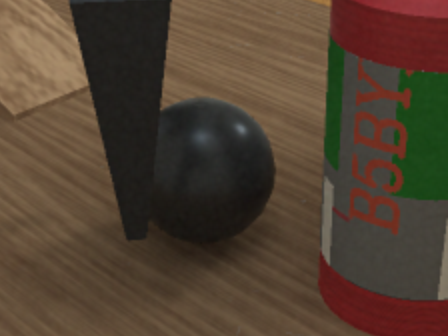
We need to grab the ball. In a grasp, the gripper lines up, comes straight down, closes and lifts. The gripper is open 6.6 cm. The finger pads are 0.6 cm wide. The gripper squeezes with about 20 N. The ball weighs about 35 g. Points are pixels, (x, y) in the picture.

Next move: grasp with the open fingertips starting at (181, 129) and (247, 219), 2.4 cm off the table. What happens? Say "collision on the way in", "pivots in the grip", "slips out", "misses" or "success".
success
